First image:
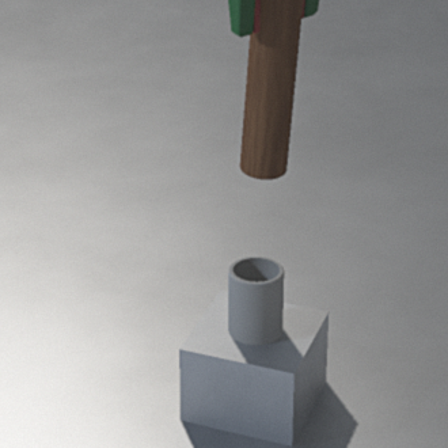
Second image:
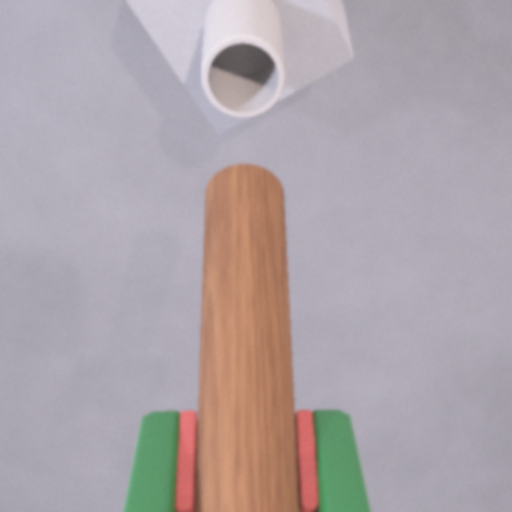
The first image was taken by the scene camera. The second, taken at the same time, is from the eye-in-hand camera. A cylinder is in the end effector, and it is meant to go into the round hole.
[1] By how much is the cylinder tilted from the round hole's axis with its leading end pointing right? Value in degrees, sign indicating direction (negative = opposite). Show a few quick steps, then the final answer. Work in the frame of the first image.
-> Leading end at (263, 167)
50 mm back along its center line: (276, 22)
If it were straight, that would be at (265, 16)
The difference has a component of 10.5 px right
At about 3.4 px/mm, that's 10.5 / 3.4 = 3.1 mm
Its tail end leans asin(3.1 / 50) = 4° that way, so its leading end points left
Final answer: -4
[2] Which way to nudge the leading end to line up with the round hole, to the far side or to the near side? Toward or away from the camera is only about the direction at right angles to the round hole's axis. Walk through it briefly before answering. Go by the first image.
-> The first image: leading end at (263, 167), round hole at (256, 269)
The second image: leading end at (244, 196), round hole at (243, 79)
Let g be the gap along the axis, d the offset away from the first image's camera, and s the offset to the right in the first image
s ≈ 1.8 mm
In the first image it looks 31.7 mm out along the axis: 0.86 g + 0.51 d = 31.7
In the second image it looks 19.7 mm out along the axis: 0.46 g - 0.67 d + 0.58 s = 19.7
Solving: g = 37.9 mm, d = -1.8 mm
Final answer: Far side
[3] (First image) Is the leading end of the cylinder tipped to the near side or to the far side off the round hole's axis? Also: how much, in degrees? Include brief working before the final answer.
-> If it were straight, the cylinder would be seen about 63° from end-on
It's seen about 59° from end-on
Its tail end leans 63 - 59 = 4° to the near side, so its leading end points to the far side
Final answer: Far side, 4°
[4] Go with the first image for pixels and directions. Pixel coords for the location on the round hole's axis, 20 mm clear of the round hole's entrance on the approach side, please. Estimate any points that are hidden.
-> (257, 215)
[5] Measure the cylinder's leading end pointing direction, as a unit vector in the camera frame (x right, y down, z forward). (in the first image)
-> [-0.04, 0.87, 0.50]
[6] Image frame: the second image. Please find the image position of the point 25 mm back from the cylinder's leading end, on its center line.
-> (245, 297)
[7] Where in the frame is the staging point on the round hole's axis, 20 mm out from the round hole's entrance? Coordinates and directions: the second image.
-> (243, 130)
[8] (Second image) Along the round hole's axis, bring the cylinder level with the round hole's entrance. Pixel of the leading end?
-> (243, 91)
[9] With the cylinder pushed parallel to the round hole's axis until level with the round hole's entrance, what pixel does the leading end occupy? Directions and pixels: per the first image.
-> (261, 273)
